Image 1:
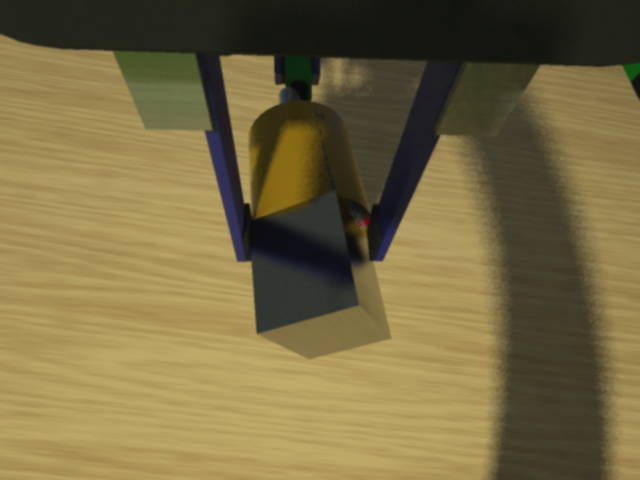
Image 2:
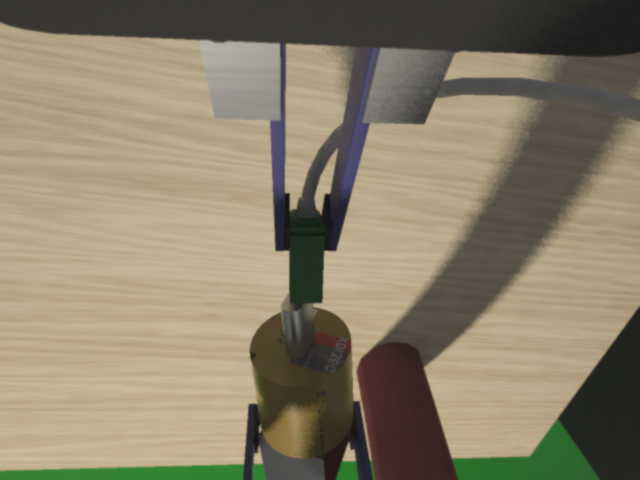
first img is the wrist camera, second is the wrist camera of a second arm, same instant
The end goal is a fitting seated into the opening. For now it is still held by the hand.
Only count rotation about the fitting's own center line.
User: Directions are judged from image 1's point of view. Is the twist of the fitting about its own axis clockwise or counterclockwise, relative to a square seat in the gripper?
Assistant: Counterclockwise
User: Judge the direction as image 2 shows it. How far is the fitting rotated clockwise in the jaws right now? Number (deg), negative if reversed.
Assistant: 25
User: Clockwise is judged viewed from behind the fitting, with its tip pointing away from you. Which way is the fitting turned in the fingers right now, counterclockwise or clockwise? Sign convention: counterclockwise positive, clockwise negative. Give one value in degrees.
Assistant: 25
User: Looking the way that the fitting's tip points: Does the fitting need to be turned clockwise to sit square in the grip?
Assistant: Yes
